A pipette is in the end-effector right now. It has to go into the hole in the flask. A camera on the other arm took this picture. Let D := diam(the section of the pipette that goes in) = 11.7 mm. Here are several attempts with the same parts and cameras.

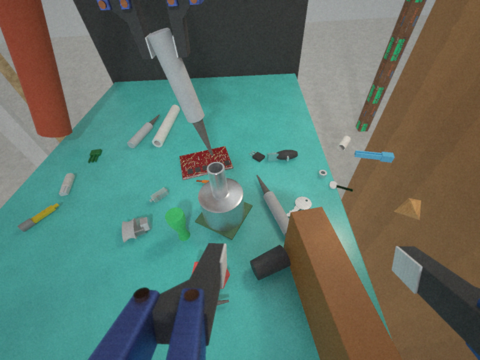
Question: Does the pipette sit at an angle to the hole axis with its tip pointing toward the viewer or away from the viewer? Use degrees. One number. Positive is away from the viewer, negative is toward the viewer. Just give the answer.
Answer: -6

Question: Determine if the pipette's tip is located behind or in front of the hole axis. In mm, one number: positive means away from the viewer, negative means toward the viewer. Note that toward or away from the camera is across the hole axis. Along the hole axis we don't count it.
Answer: -4.2

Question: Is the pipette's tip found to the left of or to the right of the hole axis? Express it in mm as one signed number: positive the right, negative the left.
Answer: -0.9

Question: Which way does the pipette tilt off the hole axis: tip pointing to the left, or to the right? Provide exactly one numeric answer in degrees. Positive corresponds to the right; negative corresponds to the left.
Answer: +10
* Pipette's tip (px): (212, 155)

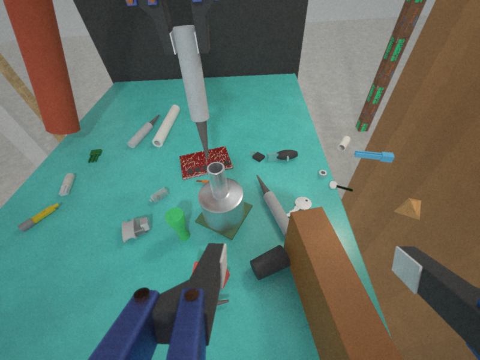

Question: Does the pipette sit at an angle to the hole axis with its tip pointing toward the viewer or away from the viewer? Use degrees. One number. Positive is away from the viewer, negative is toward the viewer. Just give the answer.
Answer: -8

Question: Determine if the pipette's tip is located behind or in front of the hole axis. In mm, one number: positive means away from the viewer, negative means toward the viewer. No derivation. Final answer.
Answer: -8.4

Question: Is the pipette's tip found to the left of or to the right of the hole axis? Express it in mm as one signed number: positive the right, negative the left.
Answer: -6.9

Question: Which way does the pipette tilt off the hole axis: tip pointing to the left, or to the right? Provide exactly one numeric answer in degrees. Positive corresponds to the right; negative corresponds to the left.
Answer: -2
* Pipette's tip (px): (207, 158)

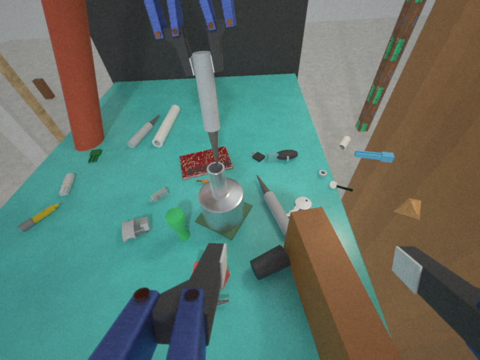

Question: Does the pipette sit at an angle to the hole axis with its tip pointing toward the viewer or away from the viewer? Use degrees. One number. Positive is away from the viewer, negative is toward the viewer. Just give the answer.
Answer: -10

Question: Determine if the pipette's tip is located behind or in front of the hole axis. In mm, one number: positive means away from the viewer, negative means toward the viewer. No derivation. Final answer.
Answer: +5.5

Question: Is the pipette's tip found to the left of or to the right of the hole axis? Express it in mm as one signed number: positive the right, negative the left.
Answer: +2.7

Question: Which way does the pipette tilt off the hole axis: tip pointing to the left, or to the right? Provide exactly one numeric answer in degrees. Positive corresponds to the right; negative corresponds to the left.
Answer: -2
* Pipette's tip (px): (217, 164)

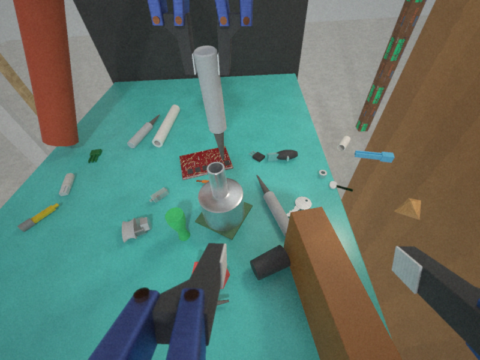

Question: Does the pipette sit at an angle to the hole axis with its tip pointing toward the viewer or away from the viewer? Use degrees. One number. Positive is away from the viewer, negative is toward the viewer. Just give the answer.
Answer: +6

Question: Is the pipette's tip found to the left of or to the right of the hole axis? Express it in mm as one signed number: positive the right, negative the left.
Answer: +10.5

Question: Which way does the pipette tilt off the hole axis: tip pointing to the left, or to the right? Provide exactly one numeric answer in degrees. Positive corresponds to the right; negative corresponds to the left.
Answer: +1
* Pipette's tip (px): (223, 159)

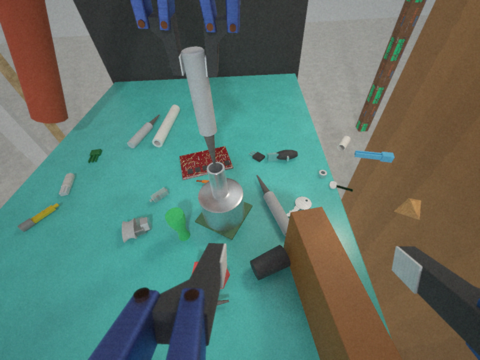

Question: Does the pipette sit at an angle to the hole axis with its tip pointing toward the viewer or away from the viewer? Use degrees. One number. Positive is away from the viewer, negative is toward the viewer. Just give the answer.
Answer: 0

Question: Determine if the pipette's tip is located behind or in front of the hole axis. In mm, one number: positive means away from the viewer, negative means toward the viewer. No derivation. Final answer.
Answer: -6.9

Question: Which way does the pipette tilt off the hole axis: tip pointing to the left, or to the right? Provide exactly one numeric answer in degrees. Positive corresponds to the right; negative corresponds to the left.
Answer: 0
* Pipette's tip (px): (214, 165)

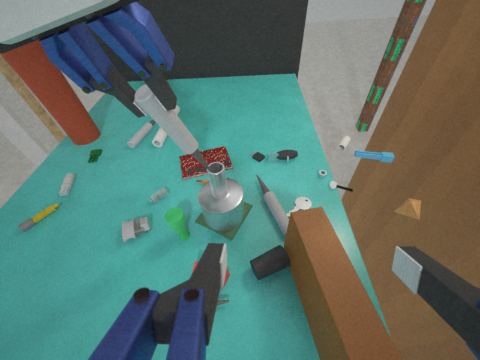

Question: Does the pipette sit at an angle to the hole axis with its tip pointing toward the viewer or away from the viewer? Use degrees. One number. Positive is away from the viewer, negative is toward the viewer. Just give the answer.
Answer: +12

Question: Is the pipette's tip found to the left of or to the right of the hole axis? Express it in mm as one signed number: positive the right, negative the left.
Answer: -8.1

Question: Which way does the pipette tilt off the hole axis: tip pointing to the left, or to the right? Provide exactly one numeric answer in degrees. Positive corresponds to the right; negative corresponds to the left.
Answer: +16
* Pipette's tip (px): (208, 168)

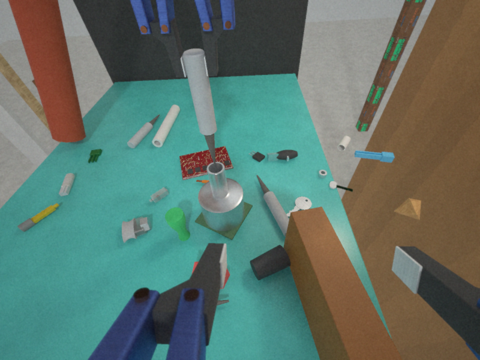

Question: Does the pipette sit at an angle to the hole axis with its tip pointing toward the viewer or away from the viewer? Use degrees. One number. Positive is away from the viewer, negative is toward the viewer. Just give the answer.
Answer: 0

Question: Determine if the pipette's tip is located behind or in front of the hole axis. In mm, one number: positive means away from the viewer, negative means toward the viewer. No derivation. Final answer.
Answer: 0.0

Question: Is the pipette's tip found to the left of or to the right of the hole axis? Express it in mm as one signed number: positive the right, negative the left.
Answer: 0.0

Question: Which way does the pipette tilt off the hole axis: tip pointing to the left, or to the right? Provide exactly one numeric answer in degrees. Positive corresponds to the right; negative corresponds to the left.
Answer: 0
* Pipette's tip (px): (214, 163)

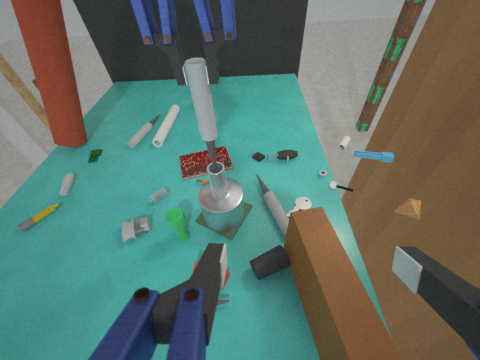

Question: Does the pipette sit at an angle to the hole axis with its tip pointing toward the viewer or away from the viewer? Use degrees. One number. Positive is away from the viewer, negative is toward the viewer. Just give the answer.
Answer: -1

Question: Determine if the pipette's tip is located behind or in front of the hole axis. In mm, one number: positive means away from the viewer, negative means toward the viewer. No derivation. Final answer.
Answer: -2.6

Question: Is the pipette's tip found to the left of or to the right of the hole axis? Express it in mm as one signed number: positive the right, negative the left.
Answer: -0.4

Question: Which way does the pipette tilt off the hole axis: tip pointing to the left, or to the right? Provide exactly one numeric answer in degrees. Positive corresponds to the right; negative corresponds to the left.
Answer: 0
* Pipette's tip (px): (215, 168)
